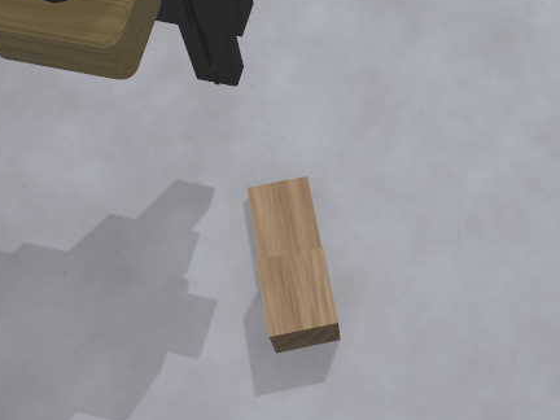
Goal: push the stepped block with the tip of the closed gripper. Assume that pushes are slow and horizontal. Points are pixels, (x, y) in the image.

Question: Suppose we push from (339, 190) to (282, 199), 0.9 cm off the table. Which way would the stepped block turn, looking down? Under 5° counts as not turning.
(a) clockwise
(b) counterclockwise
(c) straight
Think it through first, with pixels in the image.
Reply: In the image, it goes mostly left.
The center of mass is at (295, 278).
The push's line passes above the center of mass.
Pushing left, above the center of mass, turns it counterclockwise.
Answer: b
